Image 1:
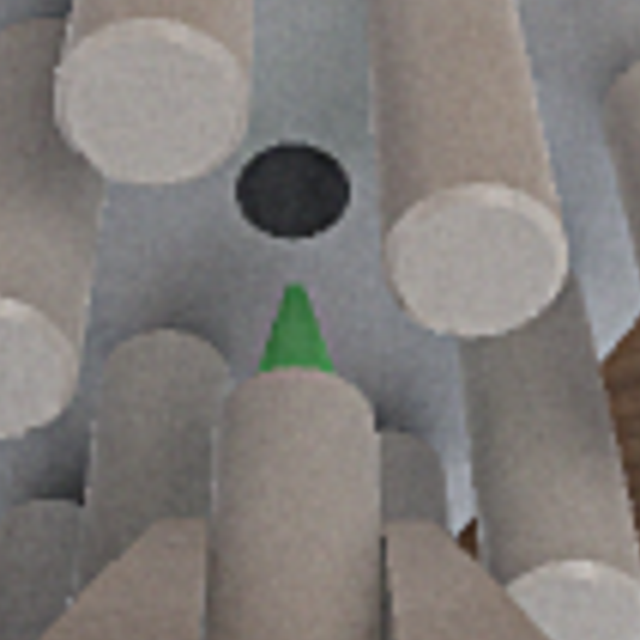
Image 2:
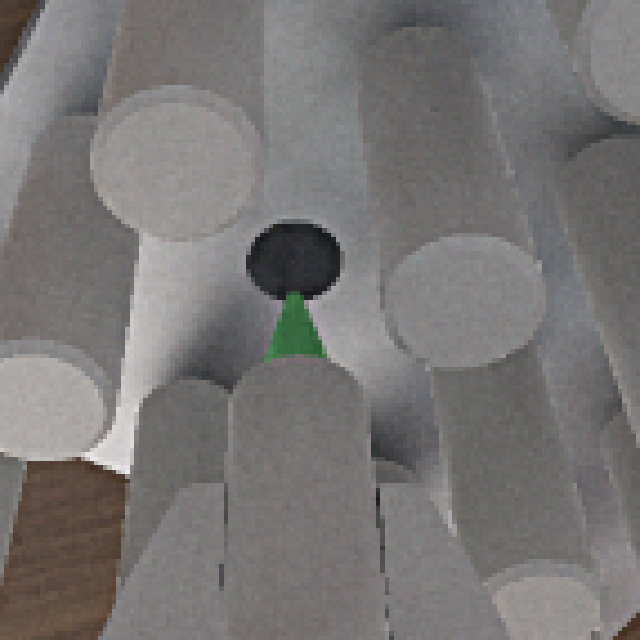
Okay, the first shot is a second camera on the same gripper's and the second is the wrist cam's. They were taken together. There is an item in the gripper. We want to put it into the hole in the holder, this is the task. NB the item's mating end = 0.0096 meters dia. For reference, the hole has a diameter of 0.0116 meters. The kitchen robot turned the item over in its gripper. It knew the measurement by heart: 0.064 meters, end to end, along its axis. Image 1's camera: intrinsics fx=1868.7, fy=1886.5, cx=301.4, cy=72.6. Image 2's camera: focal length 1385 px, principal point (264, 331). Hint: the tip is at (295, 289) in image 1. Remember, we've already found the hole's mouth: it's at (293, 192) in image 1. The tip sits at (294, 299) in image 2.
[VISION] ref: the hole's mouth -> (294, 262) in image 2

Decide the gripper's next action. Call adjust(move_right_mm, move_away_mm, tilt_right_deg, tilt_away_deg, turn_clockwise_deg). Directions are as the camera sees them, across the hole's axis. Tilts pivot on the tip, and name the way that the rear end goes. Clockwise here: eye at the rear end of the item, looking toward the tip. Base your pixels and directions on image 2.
adjust(0.2, 2.9, 0, 0, 0)
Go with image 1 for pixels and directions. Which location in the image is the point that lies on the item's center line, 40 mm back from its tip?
(295, 605)
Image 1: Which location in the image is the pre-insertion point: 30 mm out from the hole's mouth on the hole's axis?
(292, 387)
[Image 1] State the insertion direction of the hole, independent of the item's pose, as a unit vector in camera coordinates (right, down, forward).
[0.00, -0.51, 0.86]
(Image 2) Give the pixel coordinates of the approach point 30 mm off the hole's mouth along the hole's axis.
(299, 419)
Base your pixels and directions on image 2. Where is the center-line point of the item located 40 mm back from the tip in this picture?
(302, 552)
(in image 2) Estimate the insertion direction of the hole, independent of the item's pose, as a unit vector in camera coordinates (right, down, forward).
[0.00, -0.58, 0.82]
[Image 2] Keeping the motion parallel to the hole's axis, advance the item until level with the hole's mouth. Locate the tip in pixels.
(292, 241)
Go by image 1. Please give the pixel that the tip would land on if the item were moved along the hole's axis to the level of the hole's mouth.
(295, 216)
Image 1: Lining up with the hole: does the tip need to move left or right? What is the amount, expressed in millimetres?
0 mm
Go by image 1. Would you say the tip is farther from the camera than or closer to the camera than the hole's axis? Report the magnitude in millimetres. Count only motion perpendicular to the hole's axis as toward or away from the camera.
farther, 3 mm
